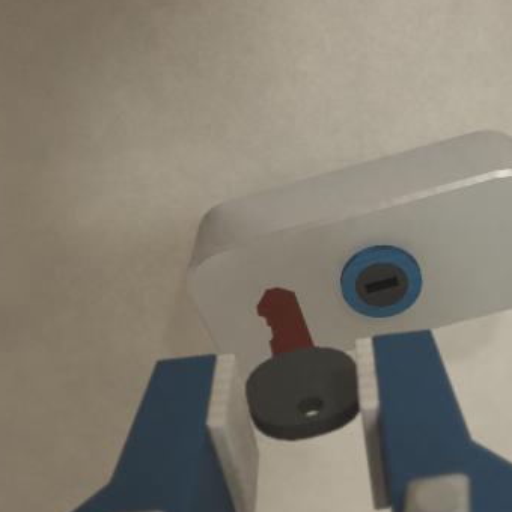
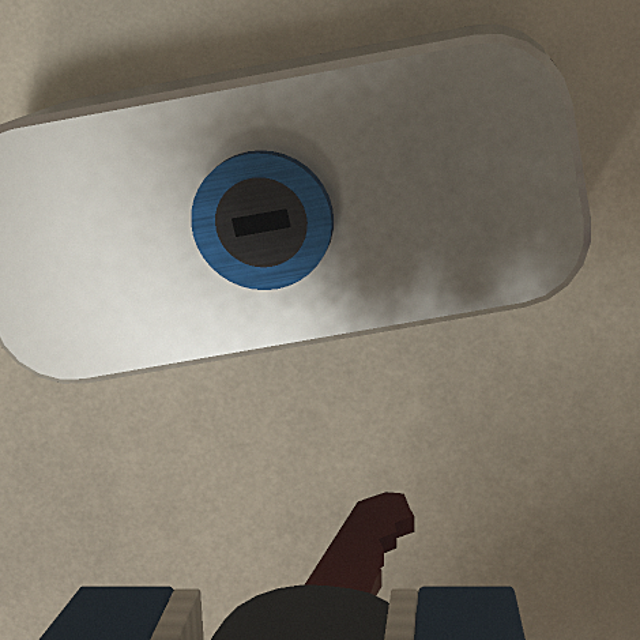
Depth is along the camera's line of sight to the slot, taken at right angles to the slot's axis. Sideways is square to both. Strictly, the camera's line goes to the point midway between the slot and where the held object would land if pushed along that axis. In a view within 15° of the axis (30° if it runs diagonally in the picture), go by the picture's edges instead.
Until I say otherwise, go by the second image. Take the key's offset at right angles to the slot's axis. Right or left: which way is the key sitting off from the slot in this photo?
right
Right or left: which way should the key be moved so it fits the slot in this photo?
left
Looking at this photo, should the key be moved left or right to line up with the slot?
It should be moved left.
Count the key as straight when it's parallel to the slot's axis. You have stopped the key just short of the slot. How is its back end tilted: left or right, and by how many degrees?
Left, 10°
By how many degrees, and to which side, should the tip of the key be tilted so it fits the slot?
10° to the left
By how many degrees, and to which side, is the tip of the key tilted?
10° to the right
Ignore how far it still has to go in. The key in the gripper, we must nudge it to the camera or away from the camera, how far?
To the camera, 15.7 mm.
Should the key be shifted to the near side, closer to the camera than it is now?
Yes
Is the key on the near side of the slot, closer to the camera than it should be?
No
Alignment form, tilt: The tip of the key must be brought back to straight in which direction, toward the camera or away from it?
The tip must be brought back 6° away from the camera.
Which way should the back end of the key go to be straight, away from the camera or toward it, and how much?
Toward the camera, 6 degrees.
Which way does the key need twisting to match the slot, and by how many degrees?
Counterclockwise, 10°
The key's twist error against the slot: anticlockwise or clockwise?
The twist error is clockwise.
